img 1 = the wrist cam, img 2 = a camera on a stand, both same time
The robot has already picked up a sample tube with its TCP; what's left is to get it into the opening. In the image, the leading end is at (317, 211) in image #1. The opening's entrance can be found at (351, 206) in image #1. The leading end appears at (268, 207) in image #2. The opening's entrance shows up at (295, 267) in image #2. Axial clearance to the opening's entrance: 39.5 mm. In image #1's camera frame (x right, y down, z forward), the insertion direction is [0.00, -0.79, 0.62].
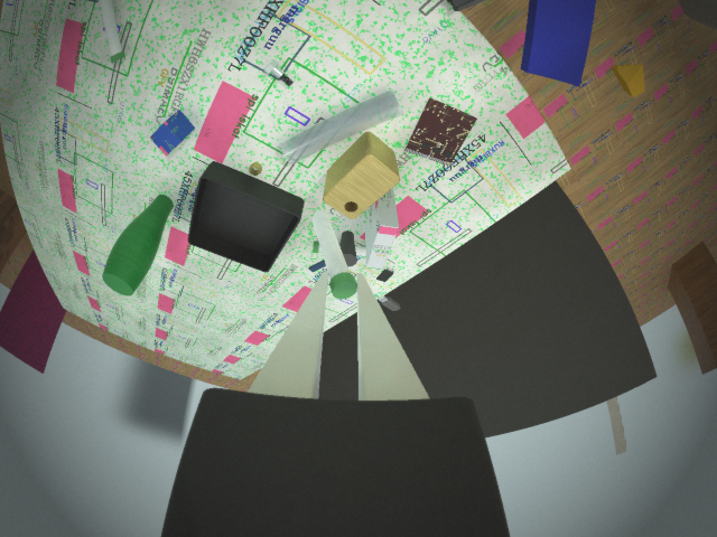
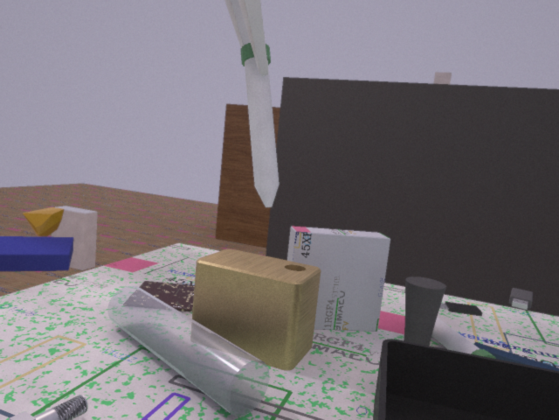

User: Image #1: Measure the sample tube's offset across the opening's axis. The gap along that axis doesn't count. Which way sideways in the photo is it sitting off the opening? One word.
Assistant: left
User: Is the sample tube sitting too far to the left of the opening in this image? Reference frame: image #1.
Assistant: Yes
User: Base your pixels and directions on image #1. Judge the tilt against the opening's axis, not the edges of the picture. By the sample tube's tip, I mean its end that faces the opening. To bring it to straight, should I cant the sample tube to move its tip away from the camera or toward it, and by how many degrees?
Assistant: Tip toward the camera, 8°
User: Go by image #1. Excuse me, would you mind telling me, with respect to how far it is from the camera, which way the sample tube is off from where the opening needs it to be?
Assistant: Too near the camera
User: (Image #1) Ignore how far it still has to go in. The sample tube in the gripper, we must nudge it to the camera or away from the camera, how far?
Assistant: Away from the camera, 25.1 mm.
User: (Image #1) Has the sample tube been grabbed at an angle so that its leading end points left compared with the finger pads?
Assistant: yes
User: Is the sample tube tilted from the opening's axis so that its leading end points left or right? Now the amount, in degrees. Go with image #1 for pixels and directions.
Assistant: left, 16 degrees
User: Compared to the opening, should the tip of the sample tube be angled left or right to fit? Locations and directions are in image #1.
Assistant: Right.
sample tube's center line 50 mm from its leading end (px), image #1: (331, 251)
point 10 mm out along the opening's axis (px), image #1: (351, 213)
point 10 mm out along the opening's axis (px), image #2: (297, 251)
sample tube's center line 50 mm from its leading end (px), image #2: (260, 112)
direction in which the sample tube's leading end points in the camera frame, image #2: [0.09, 0.99, -0.11]
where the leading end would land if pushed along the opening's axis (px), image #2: (261, 281)
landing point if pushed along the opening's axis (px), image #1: (322, 183)
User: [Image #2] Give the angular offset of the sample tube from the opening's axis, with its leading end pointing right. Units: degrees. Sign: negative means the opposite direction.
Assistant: 11
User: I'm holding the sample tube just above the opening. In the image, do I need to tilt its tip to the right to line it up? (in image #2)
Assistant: No
